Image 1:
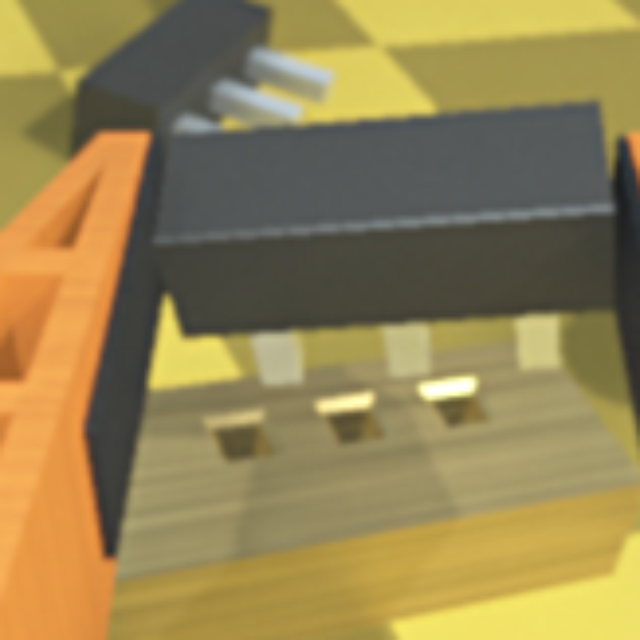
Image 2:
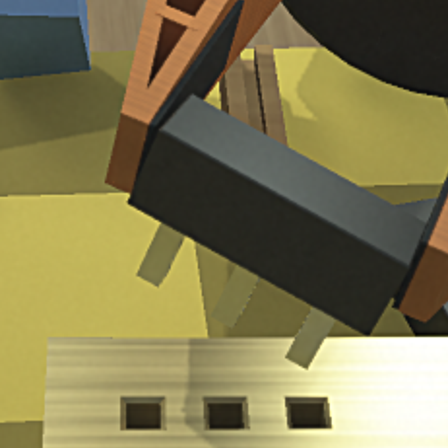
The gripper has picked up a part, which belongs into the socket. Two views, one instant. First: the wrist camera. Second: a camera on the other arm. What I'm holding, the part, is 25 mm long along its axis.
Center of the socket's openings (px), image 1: (356, 419)
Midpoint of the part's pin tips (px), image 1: (410, 360)
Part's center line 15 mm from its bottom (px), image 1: (393, 252)
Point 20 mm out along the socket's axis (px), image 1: (390, 260)
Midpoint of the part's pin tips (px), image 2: (225, 316)
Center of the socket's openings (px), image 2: (226, 413)
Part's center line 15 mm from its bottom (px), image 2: (267, 235)
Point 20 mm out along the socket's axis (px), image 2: (234, 313)
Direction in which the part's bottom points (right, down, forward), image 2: [-0.39, 0.74, 0.56]
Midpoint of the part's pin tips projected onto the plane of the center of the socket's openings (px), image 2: (220, 379)
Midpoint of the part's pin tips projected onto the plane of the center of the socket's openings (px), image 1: (385, 462)
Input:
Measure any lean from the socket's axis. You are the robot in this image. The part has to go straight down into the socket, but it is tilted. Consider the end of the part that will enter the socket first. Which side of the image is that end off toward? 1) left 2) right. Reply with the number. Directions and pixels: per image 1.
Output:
2
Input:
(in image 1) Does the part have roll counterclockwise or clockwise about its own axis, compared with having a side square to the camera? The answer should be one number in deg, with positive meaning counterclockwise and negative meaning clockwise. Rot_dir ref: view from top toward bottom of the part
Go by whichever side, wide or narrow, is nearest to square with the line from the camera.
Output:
-7
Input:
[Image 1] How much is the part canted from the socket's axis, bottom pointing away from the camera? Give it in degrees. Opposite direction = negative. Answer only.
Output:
15
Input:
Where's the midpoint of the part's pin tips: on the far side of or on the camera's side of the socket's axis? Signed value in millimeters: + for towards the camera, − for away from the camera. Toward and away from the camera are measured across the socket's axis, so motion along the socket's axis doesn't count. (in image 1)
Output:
5.4
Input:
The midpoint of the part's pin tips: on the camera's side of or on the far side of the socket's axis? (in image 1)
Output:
Camera's side
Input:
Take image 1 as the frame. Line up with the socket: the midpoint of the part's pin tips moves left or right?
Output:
Left
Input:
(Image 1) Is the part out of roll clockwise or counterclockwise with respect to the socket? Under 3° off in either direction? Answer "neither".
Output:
Clockwise
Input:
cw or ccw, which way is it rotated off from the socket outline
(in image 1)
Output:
cw
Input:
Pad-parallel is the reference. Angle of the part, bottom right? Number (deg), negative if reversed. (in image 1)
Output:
6
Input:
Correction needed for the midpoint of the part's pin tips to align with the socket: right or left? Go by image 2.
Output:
Right
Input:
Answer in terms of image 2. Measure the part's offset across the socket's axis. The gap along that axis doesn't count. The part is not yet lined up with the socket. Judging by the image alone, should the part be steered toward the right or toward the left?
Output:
Toward the right
